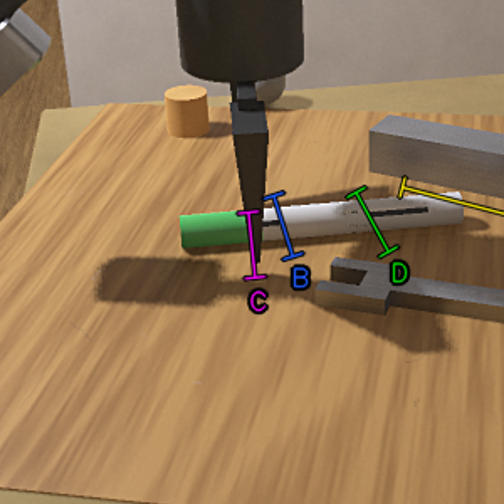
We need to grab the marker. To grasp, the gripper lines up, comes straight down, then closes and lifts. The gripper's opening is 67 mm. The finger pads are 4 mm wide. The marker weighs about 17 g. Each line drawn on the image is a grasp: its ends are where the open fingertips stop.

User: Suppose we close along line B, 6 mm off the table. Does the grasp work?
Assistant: Yes.
